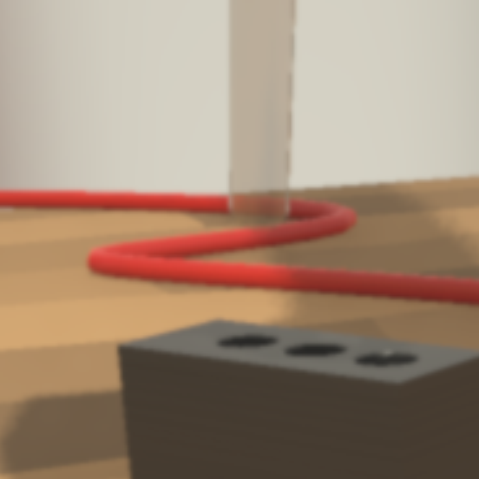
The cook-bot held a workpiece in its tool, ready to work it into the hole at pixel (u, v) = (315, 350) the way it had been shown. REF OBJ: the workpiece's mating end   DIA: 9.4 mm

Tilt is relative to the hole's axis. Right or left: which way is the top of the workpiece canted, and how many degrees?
Right, 4 degrees
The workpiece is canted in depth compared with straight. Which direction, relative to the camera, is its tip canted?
Away from the camera
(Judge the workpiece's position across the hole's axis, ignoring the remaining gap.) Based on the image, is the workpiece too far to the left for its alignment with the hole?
Yes
